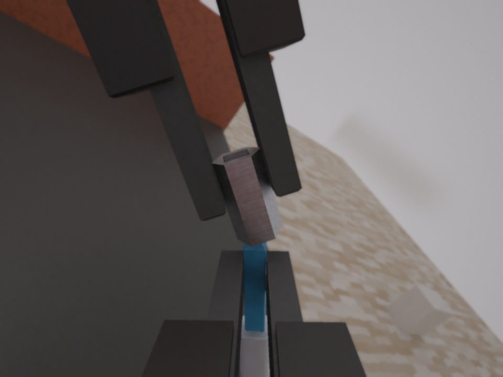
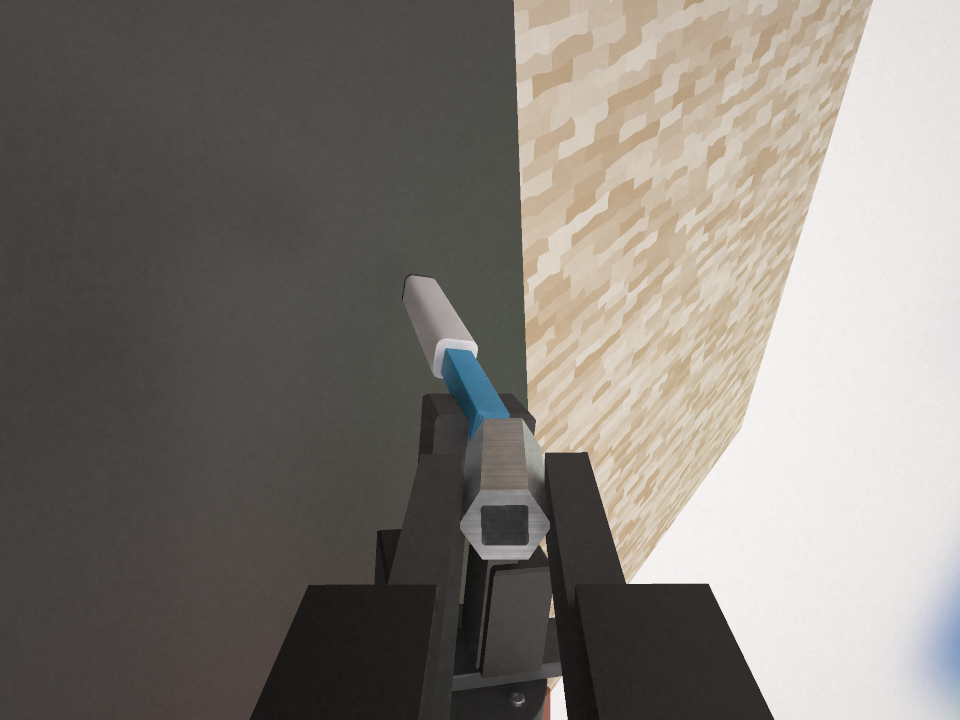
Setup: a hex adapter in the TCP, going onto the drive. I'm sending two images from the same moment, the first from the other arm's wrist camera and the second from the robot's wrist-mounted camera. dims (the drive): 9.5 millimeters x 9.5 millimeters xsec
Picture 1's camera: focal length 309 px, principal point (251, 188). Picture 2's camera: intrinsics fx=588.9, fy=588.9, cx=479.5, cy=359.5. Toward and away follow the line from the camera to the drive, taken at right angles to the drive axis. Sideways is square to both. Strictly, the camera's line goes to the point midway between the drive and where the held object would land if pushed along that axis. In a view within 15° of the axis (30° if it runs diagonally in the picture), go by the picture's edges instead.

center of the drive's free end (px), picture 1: (255, 240)
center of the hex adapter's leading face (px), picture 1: (260, 232)
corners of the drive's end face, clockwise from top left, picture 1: (247, 235), (264, 236), (263, 246), (245, 245)
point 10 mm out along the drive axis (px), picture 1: (255, 220)
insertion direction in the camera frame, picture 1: [0.01, 0.92, 0.40]
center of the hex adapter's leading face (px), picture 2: (503, 447)
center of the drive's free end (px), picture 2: (491, 430)
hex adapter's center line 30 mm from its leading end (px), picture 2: (504, 513)
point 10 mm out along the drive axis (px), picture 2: (501, 450)
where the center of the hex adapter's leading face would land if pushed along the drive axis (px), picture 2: (498, 437)
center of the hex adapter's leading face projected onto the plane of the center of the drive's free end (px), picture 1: (260, 243)
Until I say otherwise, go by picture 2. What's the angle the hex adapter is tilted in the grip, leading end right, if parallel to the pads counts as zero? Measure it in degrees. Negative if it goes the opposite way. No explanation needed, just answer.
0
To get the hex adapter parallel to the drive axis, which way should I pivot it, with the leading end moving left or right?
left
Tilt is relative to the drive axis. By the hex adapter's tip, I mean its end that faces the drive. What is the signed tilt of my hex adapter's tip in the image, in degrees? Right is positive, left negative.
12°
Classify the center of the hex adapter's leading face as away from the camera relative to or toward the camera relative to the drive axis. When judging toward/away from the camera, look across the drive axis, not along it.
away
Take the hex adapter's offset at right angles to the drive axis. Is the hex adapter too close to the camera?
No.
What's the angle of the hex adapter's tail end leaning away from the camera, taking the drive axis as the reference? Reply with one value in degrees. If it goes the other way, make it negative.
-10
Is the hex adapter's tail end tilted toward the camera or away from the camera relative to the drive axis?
toward
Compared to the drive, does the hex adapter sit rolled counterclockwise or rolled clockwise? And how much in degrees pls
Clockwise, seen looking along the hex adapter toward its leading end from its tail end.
counterclockwise, 13°
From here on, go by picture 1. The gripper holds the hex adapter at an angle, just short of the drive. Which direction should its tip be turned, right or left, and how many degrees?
Left, 16 degrees
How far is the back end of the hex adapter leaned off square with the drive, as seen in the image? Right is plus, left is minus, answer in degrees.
-16°
